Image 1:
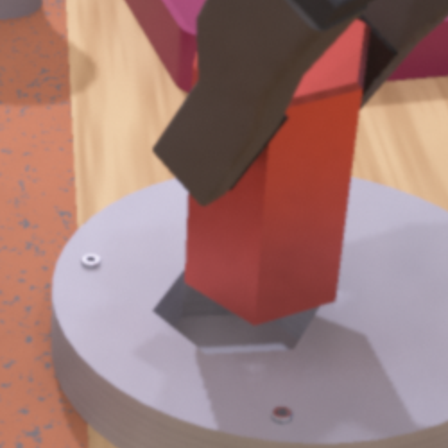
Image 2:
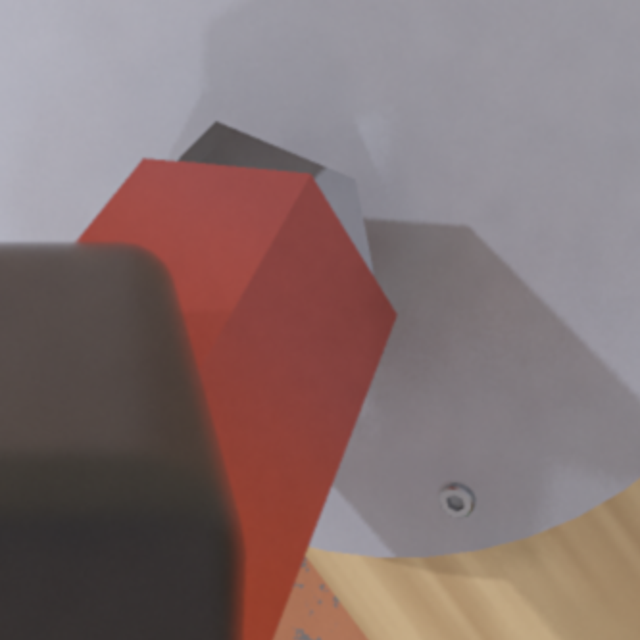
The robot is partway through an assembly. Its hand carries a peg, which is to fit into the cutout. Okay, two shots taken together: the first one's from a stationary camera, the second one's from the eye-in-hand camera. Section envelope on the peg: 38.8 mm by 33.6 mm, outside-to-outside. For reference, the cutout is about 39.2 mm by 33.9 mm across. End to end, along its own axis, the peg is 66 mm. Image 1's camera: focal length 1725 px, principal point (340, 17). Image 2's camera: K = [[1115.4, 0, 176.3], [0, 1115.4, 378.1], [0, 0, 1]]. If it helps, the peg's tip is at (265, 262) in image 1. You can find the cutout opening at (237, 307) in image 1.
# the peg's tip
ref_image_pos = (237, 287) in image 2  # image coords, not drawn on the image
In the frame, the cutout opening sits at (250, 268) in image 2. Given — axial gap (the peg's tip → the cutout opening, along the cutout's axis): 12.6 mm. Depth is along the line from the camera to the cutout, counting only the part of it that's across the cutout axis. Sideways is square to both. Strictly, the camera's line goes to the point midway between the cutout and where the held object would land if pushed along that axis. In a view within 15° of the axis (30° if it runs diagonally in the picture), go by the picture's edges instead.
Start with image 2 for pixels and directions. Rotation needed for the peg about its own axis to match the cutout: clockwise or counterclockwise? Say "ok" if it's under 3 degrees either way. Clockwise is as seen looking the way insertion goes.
Clockwise
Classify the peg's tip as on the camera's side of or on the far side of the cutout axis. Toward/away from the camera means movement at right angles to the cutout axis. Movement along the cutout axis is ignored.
Camera's side
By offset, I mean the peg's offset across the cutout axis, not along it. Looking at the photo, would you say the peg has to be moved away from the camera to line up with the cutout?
Yes
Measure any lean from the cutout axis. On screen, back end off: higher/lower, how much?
Lower, 15°
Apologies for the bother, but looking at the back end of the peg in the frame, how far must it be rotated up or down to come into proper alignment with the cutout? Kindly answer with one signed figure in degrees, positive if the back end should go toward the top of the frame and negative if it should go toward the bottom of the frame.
+15°
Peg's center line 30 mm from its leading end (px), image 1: (273, 168)
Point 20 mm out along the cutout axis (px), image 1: (244, 232)
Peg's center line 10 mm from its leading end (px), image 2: (209, 335)
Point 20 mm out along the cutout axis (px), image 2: (174, 322)
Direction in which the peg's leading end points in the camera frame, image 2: [0.36, -0.61, 0.71]
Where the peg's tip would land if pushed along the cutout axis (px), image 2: (282, 254)
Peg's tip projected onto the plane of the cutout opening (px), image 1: (261, 309)
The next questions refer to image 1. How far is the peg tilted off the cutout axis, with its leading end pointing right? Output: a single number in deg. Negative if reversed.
0
